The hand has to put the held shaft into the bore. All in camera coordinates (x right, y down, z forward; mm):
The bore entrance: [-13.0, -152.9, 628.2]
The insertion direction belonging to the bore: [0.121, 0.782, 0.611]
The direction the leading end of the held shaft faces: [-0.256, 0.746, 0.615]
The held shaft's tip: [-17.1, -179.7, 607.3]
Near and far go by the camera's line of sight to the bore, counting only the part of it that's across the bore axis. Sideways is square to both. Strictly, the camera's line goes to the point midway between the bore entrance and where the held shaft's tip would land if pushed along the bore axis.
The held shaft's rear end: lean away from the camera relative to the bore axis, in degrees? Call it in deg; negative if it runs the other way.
-3

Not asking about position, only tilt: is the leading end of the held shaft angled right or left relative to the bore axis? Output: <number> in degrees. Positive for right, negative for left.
-22

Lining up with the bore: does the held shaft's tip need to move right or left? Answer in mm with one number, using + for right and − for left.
0.0
